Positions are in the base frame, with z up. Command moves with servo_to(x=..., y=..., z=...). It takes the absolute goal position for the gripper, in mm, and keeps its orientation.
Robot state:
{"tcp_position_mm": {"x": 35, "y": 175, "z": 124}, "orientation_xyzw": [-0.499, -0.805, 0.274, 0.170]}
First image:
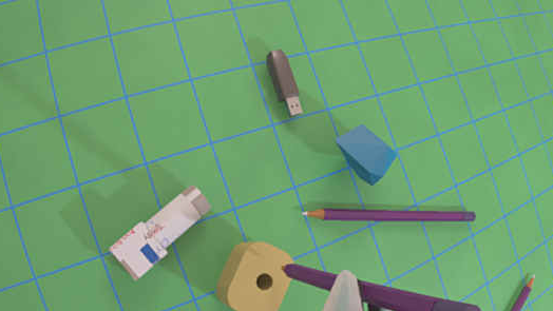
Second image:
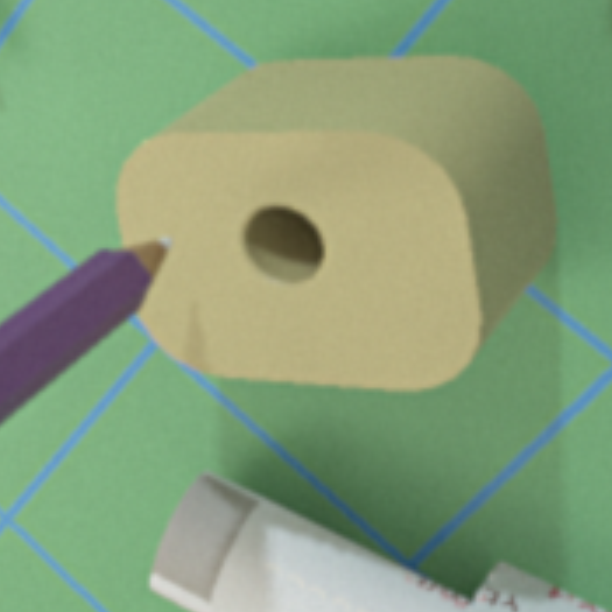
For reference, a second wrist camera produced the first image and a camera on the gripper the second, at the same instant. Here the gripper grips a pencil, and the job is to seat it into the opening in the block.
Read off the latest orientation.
[-0.499, -0.805, 0.274, 0.170]
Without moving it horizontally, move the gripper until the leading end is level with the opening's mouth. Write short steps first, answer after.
Now at {"x": 35, "y": 175, "z": 124}
Move by {"x": 0, "y": 0, "z": -7}
x: 35 + 0 = 35
y: 175 + 0 = 175
z: 124 - 7 = 117
Answer: servo_to(x=35, y=175, z=117)
